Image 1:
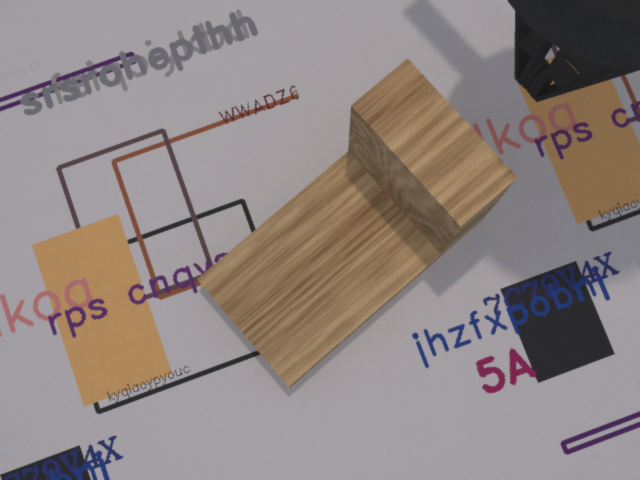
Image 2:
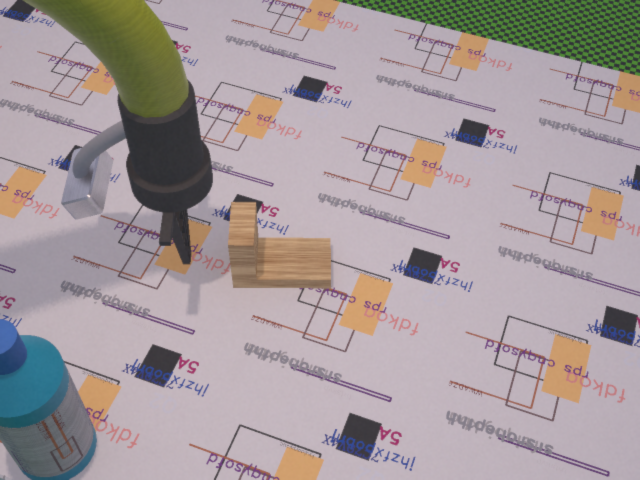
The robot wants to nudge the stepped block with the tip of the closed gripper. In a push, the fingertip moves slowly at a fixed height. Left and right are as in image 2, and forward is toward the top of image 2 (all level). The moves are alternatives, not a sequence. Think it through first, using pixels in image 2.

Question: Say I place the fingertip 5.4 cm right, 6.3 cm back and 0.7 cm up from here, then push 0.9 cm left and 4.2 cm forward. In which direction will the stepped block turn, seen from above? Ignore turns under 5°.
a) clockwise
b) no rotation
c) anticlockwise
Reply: Center of mass: (264, 252)
Path: (241, 312) to (233, 273)
Looking along the push, its line passes 3.1 cm left of the center of mass.
Pushing on the left turns it clockwise.
Answer: a

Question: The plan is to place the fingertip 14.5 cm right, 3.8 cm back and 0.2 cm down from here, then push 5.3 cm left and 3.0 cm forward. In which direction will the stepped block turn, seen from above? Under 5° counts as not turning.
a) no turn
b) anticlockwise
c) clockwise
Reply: Center of mass: (264, 252)
Path: (342, 295) to (285, 268)
Looking along the push, its line passes 0.2 cm right of the center of mass.
The fingertip meets that side 61° from head-on, so it slides along it, and the force ends up right of the center of mass.
That turns it counterclockwise.
Answer: b

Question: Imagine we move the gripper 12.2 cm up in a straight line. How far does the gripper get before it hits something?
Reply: Path of the gripper's tip: (187, 259) to (170, 173)
Height above the table: 1.2 cm to 13.4 cm
Nothing is in the way.
Answer: All the way

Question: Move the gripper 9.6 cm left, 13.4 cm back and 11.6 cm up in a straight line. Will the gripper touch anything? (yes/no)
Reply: Path of the gripper's tip: (187, 259) to (23, 315)
Height above the table: 1.2 cm to 12.8 cm
Nothing is in the way.
Answer: no

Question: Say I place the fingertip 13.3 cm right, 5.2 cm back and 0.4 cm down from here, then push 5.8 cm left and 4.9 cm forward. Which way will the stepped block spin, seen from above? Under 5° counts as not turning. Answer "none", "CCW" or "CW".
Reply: Center of mass: (264, 252)
Path: (328, 309) to (266, 264)
Looking along the push, its line passes 0.1 cm left of the center of mass.
The fingertip meets that side 50° from head-on, so it slides along it, and the force ends up right of the center of mass.
That turns it counterclockwise.
Answer: CCW

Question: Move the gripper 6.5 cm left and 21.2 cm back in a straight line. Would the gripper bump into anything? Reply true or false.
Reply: Path of the gripper's tip: (187, 259) to (81, 476)
Height above the table: 1.2 cm to 1.2 cm
After 13.3 cm, the body of the gripper hits the bottle at (22, 346).
Answer: true

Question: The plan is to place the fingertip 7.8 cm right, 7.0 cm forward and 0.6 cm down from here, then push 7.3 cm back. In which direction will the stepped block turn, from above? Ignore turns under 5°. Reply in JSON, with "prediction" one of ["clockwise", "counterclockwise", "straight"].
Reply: Center of mass: (264, 252)
Path: (272, 205) to (270, 266)
Looking along the push, its line passes 0.5 cm left of the center of mass.
Pushing on the left turns it clockwise.
Answer: {"prediction": "clockwise"}
